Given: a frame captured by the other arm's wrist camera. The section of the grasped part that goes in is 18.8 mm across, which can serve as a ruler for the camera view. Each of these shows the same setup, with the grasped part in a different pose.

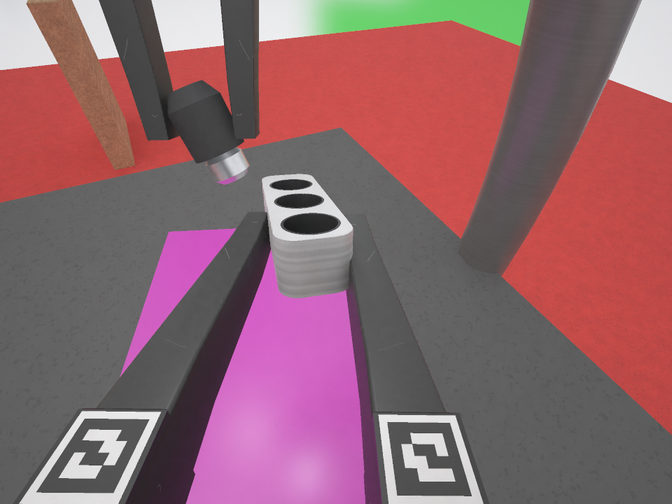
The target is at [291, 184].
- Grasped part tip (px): [234, 178]

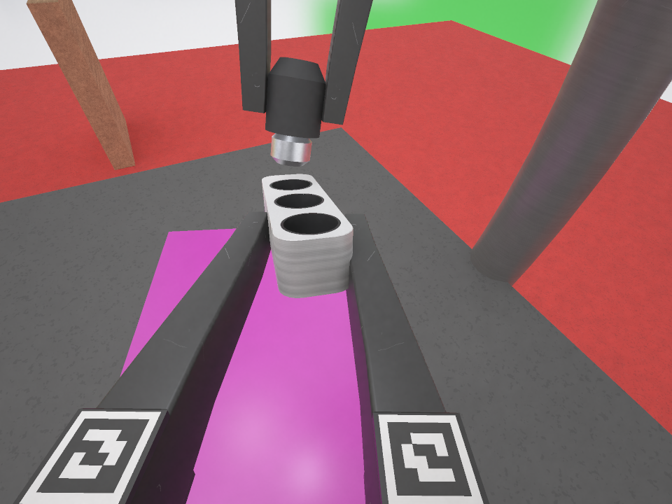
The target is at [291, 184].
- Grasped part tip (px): [289, 163]

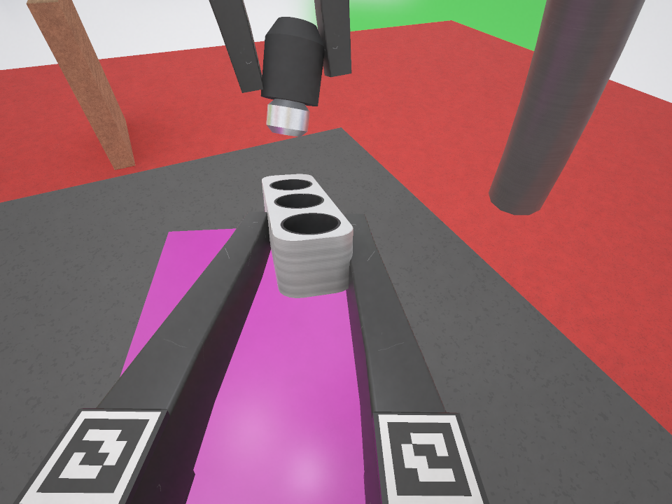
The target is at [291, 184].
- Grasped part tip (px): [286, 134]

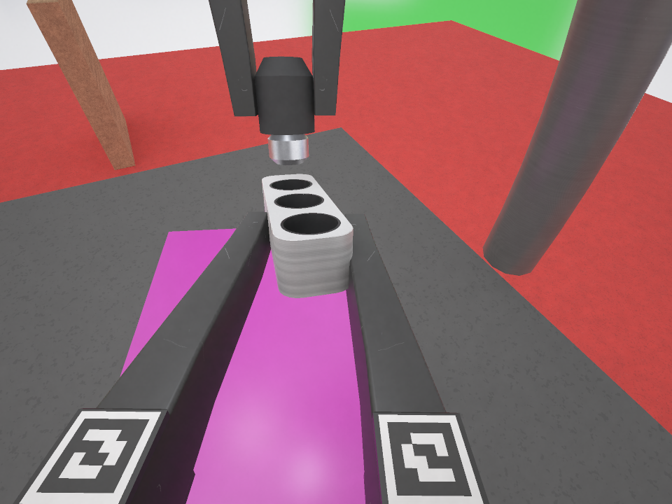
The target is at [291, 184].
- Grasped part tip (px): [289, 162]

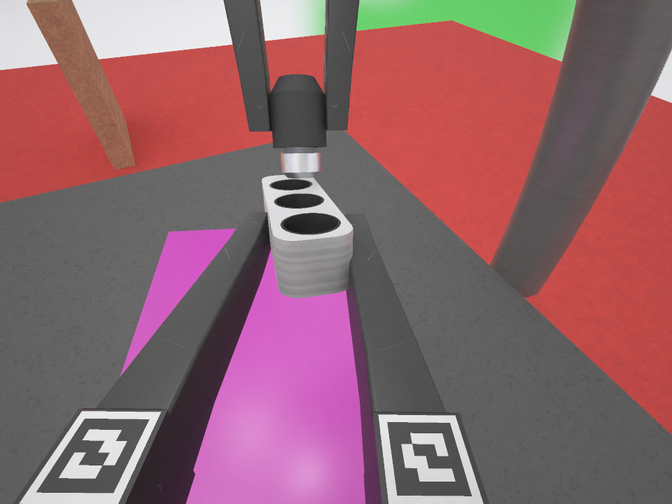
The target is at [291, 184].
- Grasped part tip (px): [301, 177]

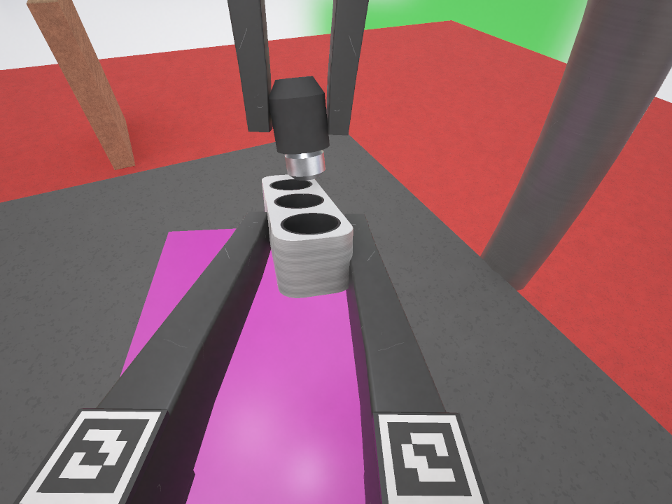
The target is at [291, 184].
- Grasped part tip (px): [307, 176]

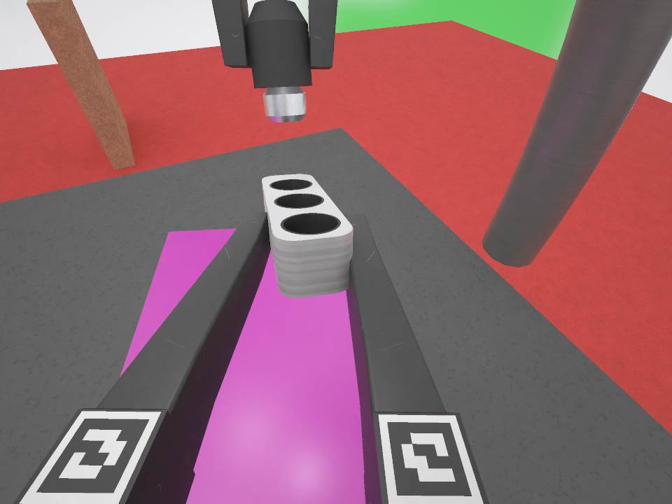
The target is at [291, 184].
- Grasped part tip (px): [286, 121]
